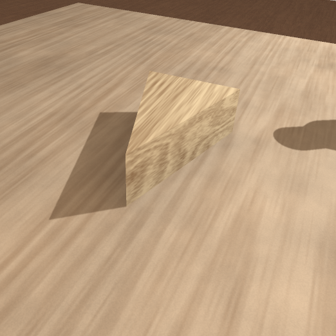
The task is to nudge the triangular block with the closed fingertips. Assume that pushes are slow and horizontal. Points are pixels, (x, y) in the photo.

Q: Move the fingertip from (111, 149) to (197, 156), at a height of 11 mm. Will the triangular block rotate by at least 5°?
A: Yes
